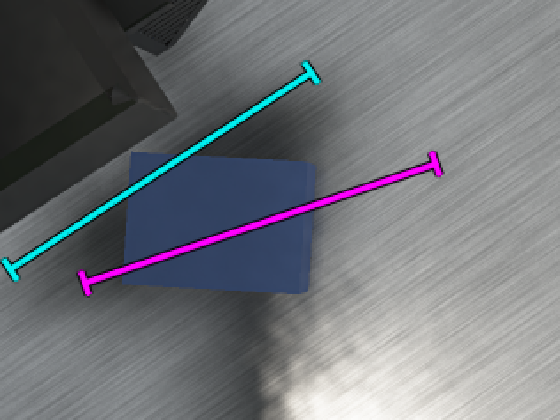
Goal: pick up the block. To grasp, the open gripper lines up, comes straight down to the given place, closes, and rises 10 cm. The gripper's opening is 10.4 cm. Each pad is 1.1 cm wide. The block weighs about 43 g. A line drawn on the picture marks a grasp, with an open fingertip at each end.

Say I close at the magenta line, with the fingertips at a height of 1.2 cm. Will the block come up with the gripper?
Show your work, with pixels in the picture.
Open fingertips: (84, 283) and (435, 163)
Way in: clear.
The fingers overlap it by 1.6 cm from their tips.
Width at the pads: 5.3 cm
Once gripped, the pads press on it about 10° from head-on.
Weight: about 43 g
Center of mass: (222, 223), 0.5 cm horizontally from the middle of where it's gripped
The pads can hold that.
Answer: Yes
